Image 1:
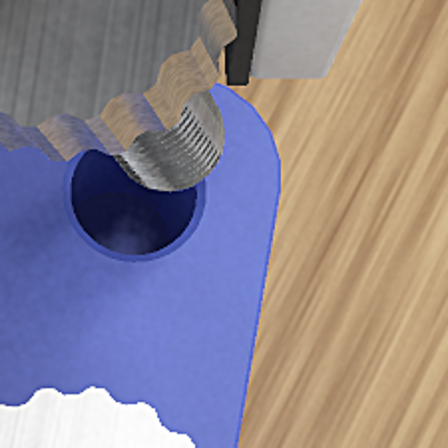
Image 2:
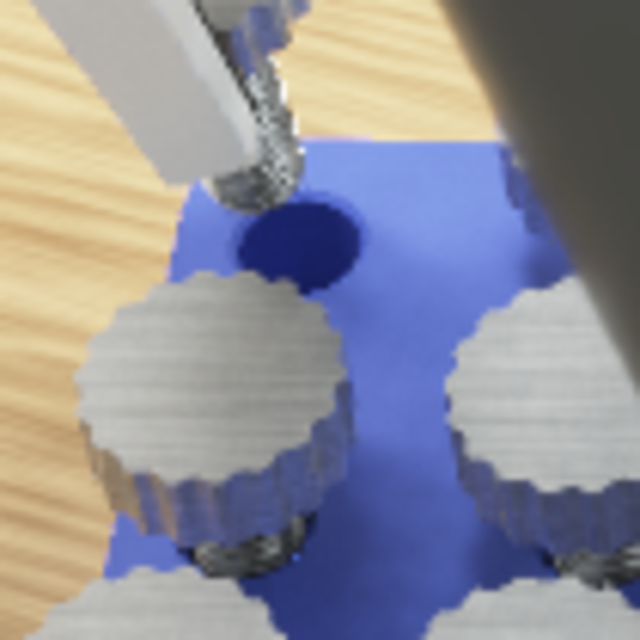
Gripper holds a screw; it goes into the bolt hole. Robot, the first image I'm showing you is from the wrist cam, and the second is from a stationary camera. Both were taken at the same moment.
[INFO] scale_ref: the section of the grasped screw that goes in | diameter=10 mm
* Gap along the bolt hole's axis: 7.8 mm
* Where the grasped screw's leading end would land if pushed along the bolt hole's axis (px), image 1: (163, 159)
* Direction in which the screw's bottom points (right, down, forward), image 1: [0.22, 0.33, 0.92]
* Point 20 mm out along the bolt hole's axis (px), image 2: (267, 97)
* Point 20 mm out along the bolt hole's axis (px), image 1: (152, 137)
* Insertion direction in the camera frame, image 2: [0.09, 0.68, 0.72]
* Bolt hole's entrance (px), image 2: (298, 242)
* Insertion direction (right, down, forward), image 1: [-0.04, 0.31, 0.95]
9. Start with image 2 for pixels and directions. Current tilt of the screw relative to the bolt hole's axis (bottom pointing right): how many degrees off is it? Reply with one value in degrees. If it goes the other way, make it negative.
3
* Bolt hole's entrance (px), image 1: (134, 190)
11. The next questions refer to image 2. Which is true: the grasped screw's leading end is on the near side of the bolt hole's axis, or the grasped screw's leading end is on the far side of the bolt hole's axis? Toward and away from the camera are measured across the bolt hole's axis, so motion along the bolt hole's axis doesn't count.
Far side
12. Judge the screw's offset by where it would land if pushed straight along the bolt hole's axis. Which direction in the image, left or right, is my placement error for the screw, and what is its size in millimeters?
Left, 2.6 mm
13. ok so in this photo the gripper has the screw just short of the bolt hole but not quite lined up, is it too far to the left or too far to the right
too far to the left
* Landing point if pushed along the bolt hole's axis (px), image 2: (266, 224)
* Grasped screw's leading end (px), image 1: (171, 139)
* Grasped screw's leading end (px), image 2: (254, 169)
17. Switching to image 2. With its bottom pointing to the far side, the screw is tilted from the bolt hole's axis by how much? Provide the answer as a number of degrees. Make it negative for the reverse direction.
15
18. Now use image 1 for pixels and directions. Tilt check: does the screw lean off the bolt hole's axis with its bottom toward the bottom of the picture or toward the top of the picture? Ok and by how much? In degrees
2° down
